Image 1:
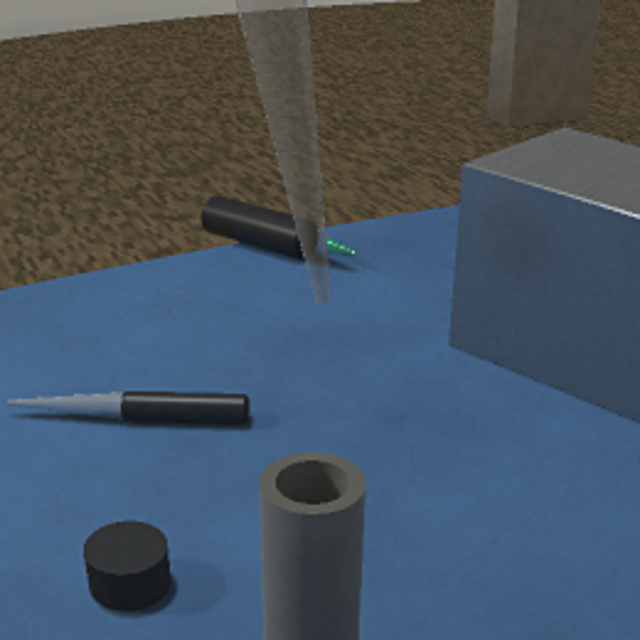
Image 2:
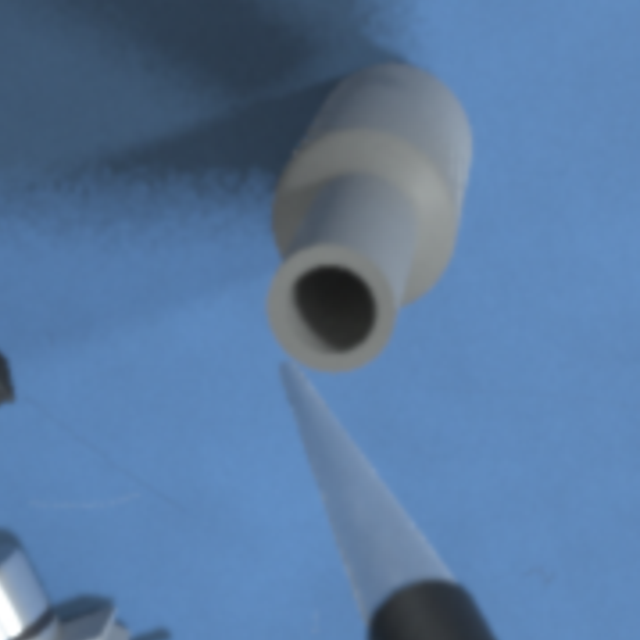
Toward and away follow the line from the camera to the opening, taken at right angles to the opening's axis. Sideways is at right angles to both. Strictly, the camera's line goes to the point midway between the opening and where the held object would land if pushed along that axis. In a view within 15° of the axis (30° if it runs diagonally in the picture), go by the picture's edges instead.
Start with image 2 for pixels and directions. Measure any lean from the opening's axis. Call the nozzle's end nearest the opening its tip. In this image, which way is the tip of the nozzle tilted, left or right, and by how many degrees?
Left, 27 degrees
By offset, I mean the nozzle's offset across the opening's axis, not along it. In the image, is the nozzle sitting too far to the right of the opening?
No
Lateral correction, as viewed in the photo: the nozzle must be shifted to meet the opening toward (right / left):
Right
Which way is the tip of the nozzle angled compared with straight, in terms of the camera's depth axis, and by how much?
Toward the camera, 8°
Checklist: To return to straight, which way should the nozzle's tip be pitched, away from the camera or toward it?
The tip should be pitched 8° away from the camera.
